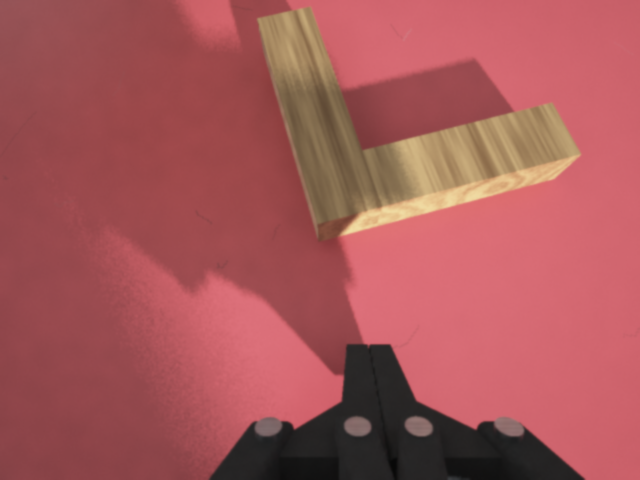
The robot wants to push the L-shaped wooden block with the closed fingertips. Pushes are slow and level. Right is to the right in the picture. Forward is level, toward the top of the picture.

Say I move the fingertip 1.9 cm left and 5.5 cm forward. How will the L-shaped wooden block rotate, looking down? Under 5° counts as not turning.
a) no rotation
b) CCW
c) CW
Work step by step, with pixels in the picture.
The push goes from (368, 371) to (297, 174).
In the picture, it goes mostly up.
The center of mass is at (377, 138).
The push's line passes left of the center of mass.
Pushing up, left of the center of mass, turns it clockwise.
Answer: c

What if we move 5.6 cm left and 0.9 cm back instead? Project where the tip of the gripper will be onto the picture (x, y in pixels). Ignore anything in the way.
(141, 409)

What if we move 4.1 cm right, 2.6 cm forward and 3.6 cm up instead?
(600, 223)

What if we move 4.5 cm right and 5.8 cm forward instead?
(514, 165)

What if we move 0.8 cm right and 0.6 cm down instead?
(397, 372)

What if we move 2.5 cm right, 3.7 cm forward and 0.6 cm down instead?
(445, 239)
